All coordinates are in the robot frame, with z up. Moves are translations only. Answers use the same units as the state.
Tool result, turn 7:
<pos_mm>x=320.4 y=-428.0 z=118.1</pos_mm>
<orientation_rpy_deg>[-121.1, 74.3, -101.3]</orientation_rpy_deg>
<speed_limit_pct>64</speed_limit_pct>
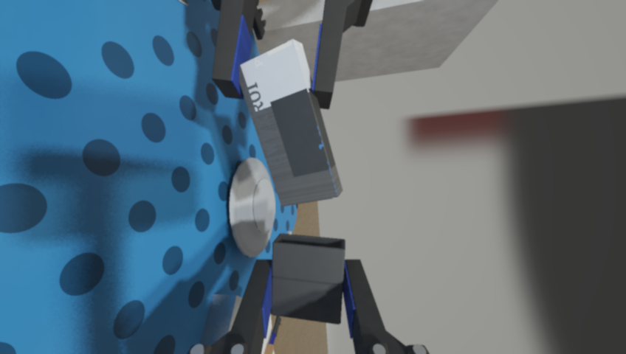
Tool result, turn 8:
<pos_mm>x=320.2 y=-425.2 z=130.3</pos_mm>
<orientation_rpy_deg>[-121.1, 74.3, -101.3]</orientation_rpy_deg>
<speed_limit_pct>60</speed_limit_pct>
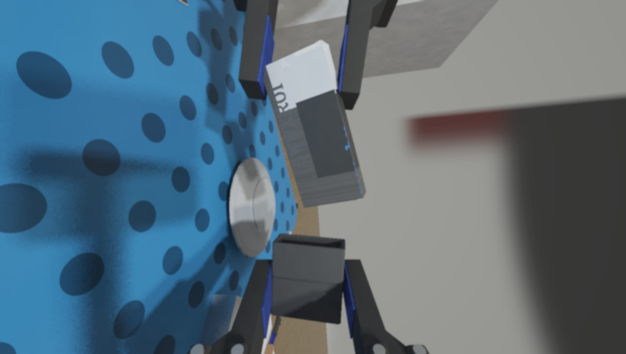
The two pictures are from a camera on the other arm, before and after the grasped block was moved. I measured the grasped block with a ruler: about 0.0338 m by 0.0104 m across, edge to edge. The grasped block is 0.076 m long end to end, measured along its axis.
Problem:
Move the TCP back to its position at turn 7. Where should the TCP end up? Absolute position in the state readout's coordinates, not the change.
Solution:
x=320.4 y=-428.0 z=118.1
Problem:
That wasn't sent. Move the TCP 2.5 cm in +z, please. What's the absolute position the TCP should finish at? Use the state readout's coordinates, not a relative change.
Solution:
x=320.2 y=-425.2 z=155.3
